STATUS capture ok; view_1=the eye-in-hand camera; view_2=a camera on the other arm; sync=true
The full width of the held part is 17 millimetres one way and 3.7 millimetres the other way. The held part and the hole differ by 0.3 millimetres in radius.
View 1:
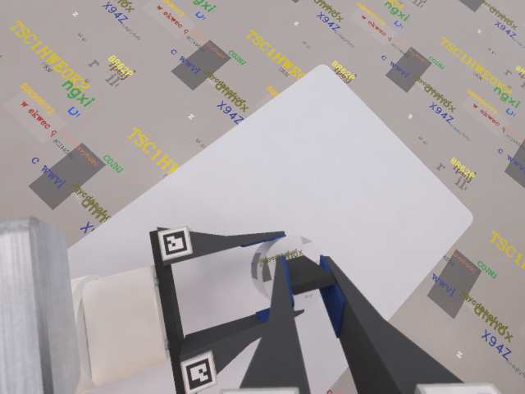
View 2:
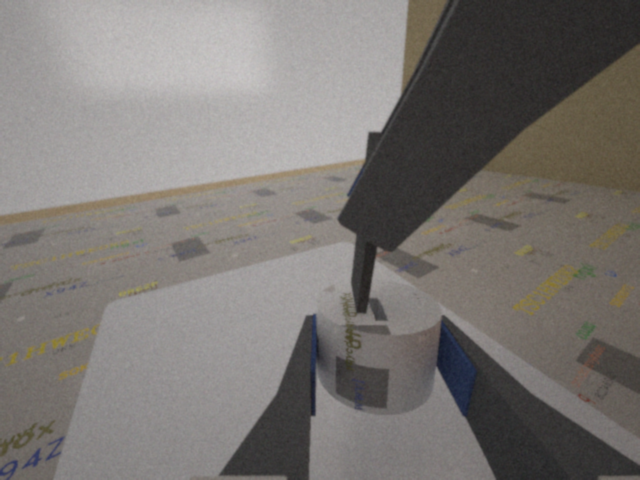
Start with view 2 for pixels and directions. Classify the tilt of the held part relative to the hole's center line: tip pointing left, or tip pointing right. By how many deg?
5° left
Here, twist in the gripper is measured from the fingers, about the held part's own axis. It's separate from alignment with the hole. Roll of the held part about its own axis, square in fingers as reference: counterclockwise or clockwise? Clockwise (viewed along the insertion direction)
Counterclockwise
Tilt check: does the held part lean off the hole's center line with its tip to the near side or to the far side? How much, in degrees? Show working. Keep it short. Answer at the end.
If it were straight, the held part would be seen about 65° from end-on
It's seen about 49° from end-on
Its rear end leans 65 - 49 = 16° to the near side, so its tip points to the far side
Answer: 16° to the far side
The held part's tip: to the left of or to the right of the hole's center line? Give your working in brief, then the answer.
Tip at (358, 297), hole at (377, 308)
Gap along the axis ≈ 2.7 mm
Pushed straight in, it lands at (357, 304)
Its miss has a component of 19.5 px left
Scale that way ≈ 2.75 px/mm
Offset = 19.5 / 2.75 = 7.1 mm
Answer: Left
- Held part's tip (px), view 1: (291, 261)
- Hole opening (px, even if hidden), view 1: (288, 272)
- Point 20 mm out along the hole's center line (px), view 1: (302, 276)
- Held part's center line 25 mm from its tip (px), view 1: (298, 269)
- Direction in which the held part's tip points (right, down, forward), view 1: [-0.02, 0.12, 0.99]
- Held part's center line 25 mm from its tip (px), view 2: (366, 239)
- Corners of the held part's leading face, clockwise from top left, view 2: (350, 282), (359, 283), (366, 314), (356, 314)
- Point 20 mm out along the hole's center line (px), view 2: (379, 255)
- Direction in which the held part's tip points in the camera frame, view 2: [-0.04, 0.86, 0.50]
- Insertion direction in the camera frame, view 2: [0.00, 0.97, 0.23]
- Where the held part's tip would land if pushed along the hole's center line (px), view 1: (290, 261)
